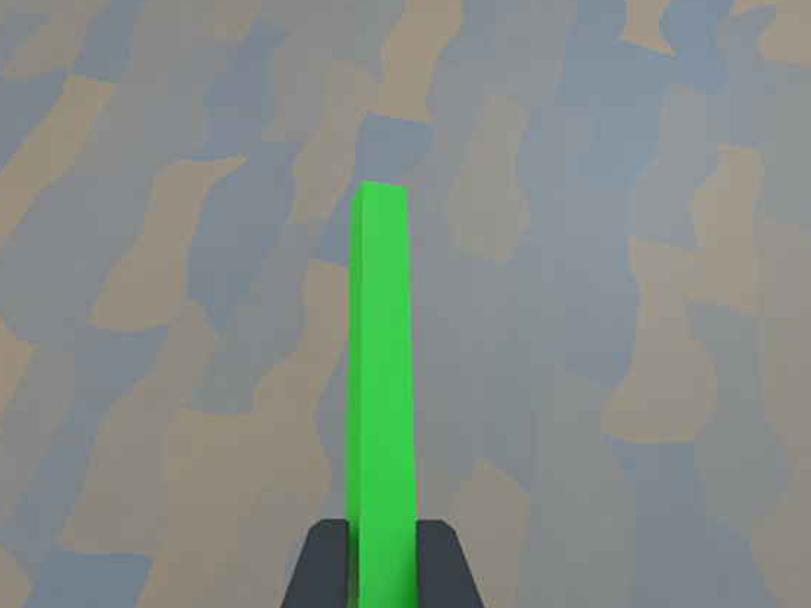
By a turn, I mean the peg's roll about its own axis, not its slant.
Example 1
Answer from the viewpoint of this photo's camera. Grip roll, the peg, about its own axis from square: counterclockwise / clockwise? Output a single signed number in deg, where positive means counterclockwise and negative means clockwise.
-17
